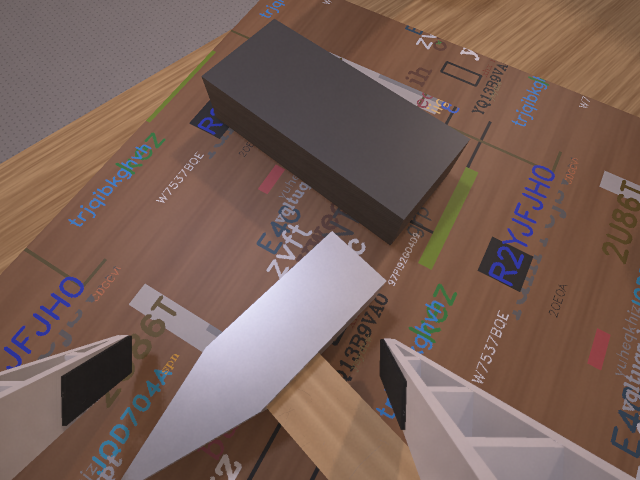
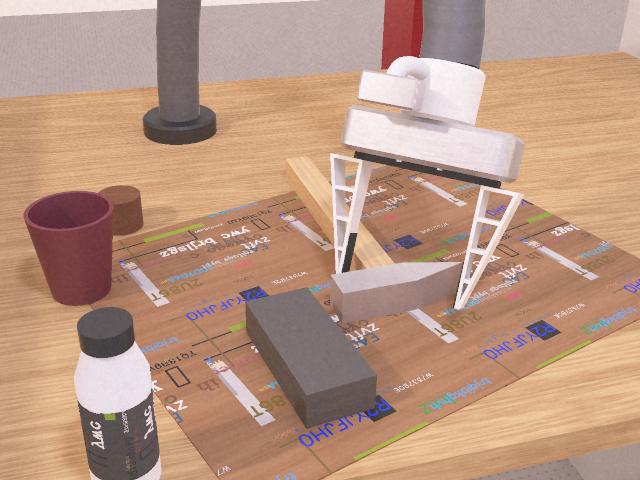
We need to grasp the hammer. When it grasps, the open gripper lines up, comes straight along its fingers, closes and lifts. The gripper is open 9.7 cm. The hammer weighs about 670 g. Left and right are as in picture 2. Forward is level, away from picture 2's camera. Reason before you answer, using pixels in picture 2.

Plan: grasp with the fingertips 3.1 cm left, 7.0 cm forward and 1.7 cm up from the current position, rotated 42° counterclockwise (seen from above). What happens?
Open fingertips: (305, 237) and (409, 225)
Their height above the table: 3.0 cm
Way in: clear.
Between the pads: nothing. They close 0.6 cm short of it.
Answer: The fingers miss it, and close on air.
